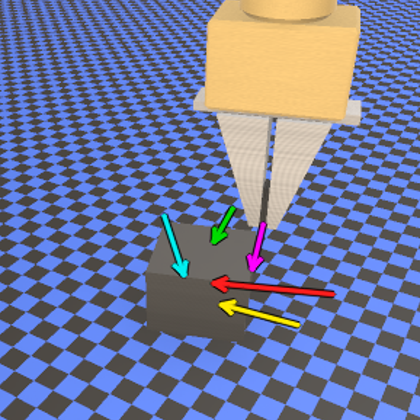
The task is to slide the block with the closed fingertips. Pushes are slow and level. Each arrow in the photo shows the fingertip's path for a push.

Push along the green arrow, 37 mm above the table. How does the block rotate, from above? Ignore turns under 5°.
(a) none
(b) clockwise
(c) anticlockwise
a
